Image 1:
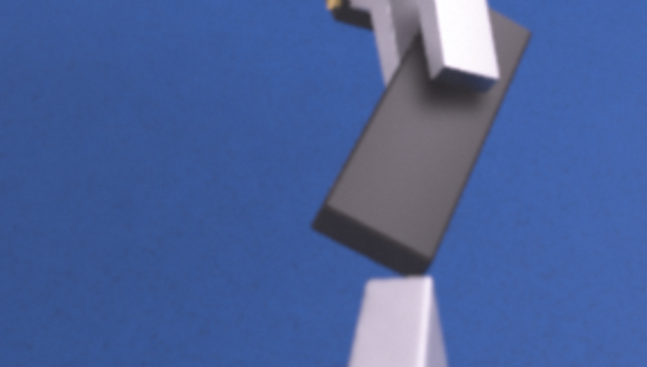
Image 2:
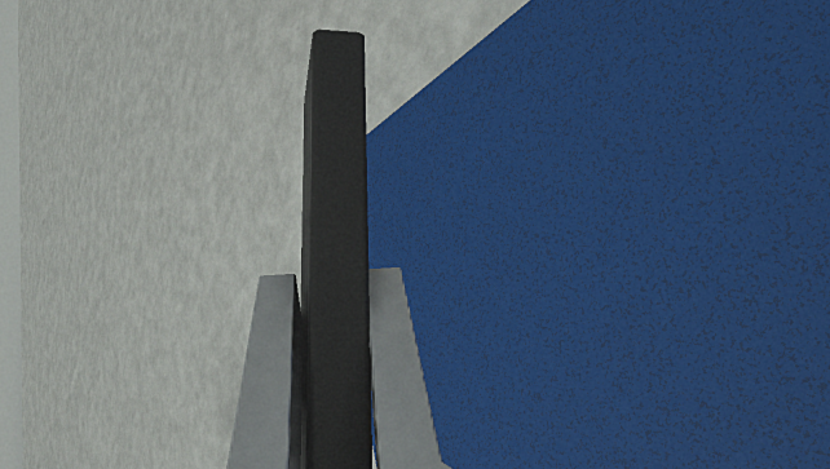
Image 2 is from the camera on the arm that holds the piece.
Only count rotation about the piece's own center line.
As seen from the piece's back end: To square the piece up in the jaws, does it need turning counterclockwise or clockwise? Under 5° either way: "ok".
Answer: counterclockwise

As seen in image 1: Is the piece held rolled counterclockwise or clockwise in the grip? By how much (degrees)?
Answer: 9° counterclockwise

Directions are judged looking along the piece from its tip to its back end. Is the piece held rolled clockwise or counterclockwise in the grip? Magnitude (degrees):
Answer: 9° counterclockwise
